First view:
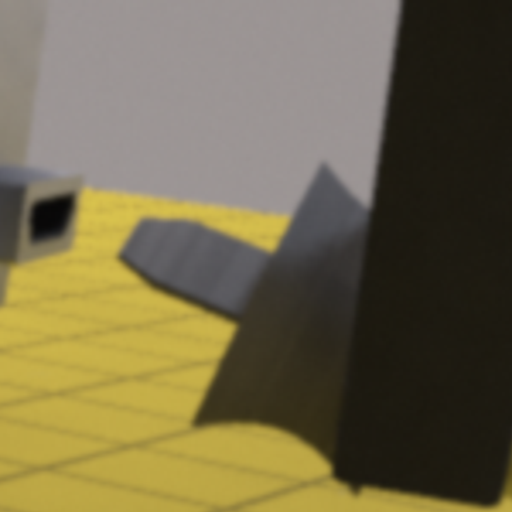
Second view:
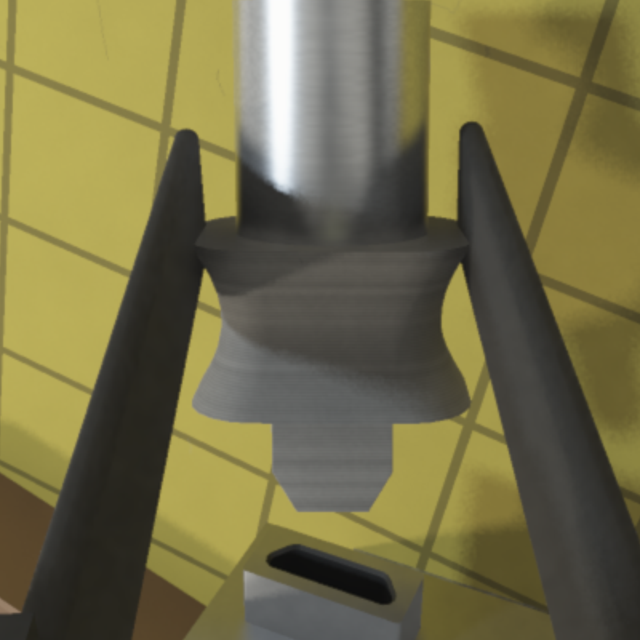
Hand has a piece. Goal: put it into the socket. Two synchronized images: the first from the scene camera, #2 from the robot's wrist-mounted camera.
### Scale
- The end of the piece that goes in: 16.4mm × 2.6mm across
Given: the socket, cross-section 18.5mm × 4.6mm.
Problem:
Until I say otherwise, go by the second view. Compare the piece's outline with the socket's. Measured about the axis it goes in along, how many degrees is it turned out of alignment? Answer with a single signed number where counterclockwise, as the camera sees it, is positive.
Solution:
+22 degrees

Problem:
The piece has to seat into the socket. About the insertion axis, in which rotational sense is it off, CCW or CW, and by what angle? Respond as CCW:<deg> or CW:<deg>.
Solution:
CCW:22

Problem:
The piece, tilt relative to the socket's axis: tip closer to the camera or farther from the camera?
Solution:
Closer

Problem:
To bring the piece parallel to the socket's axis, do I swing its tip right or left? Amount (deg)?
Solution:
Left, 1 deg
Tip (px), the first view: [127, 239]
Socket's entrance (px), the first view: [51, 218]
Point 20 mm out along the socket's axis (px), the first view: [208, 238]
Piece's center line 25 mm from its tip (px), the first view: [315, 317]
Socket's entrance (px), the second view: [333, 571]
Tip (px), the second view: [332, 509]
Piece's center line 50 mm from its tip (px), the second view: [331, 147]
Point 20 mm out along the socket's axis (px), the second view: [335, 459]
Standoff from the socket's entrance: 10 mm
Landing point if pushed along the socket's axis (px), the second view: [331, 562]
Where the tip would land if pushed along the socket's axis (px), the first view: [51, 229]

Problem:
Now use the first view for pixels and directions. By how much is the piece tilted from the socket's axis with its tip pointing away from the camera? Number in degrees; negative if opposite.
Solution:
-10
